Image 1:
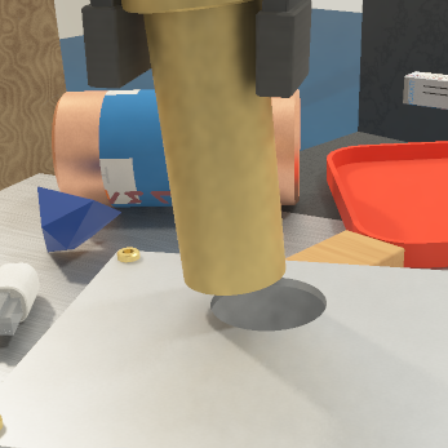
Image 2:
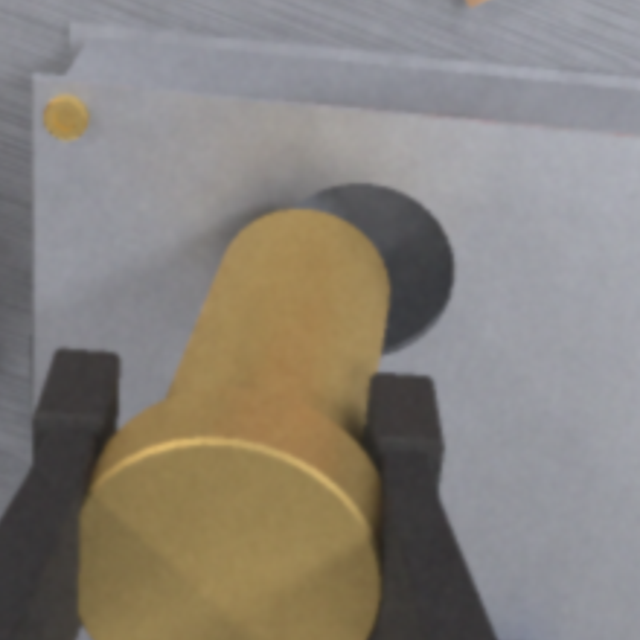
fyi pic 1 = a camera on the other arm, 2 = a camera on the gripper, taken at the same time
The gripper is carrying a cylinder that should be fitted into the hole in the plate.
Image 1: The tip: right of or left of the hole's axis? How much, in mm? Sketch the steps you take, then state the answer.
Tip at [234, 272], hole at [268, 302]
Gap along the axis ≈ 8.2 mm
Pushed straight in, it lands at [235, 300]
Its miss has a component of 32.3 px left
Scale that way ≈ 3.78 px/mm
Offset = 32.3 / 3.78 = 8.5 mm
Final answer: Left, 8.5 mm
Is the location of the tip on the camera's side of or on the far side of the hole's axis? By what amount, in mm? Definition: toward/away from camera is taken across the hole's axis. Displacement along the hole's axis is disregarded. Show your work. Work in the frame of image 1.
Image 1: tip at [234, 272], hole at [268, 302]
Image 2: tip at [303, 289], hole at [359, 273]
Let g be the gap along the axis, d the offset away from image 1's camera, and s the offset to the right in image 1
s ≈ -8.5 mm
In image 1 it looks 8.0 mm out along the axis: 0.89 g + 0.46 d + 0.01 s = 8.0
In image 2 it looks 2.8 mm out along the axis: 0.39 g - 0.91 d - 0.14 s = 2.8
Solving: g = 8.2 mm, d = 1.7 mm
Final answer: Far side, 1.7 mm
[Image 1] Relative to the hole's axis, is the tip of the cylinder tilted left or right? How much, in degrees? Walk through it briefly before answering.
Tip at [234, 272]
50 mm back along its center line: [211, 76]
If it were straight, that would be at [226, 76]
The difference has a component of 15.4 px left
At about 4.33 px/mm, that's 15.4 / 4.33 = 3.6 mm
Its tail end leans asin(3.6 / 50) = 4° that way, so its tip points right
Final answer: Right, 4 degrees
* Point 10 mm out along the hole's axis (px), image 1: [267, 267]
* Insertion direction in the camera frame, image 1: [0.04, 0.88, 0.48]
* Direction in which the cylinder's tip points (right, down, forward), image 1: [0.11, 0.88, 0.46]
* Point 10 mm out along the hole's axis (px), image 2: [359, 298]
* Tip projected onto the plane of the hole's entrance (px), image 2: [305, 269]
